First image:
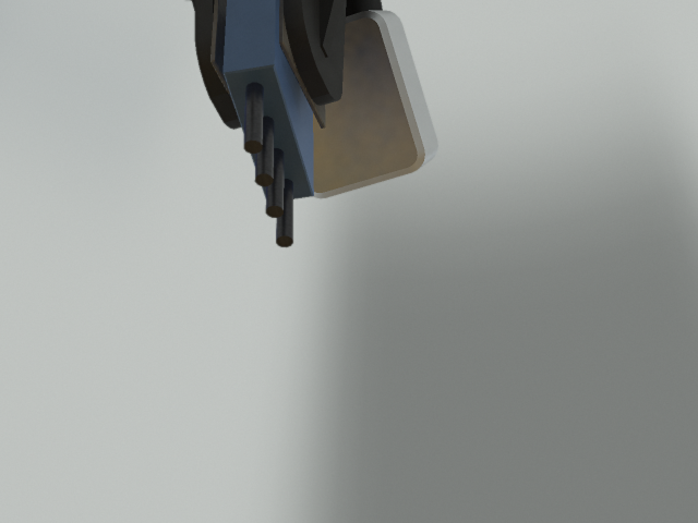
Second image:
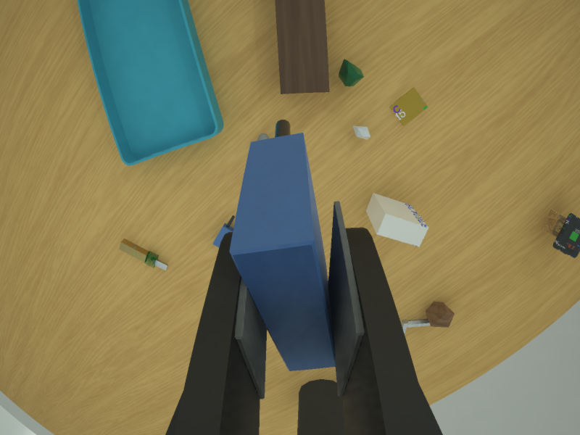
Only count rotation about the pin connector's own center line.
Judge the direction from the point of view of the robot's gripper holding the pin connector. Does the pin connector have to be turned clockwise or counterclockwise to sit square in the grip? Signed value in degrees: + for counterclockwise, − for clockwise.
-9
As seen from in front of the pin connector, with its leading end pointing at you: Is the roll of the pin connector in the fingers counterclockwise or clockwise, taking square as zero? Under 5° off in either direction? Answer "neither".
Clockwise
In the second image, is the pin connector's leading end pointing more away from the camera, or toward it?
Away
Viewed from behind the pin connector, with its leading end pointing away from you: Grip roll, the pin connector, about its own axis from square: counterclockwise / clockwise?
Counterclockwise
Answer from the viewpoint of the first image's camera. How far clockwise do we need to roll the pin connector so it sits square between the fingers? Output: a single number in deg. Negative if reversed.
-9
